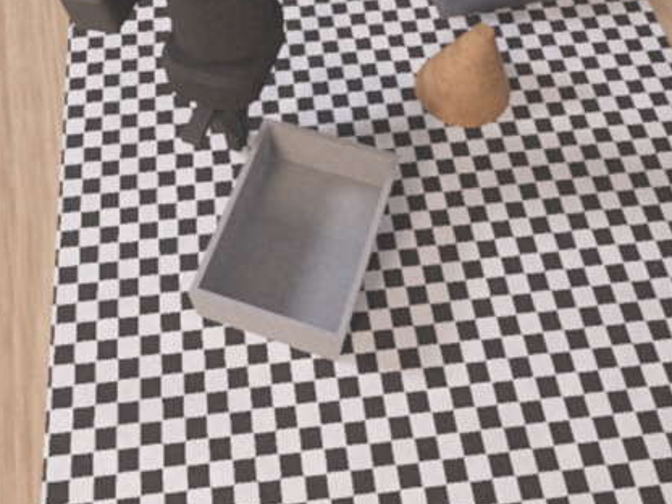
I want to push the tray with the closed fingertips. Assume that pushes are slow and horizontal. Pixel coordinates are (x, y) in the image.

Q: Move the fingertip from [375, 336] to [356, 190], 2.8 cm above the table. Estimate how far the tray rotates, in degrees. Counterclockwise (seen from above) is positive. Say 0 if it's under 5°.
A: 13
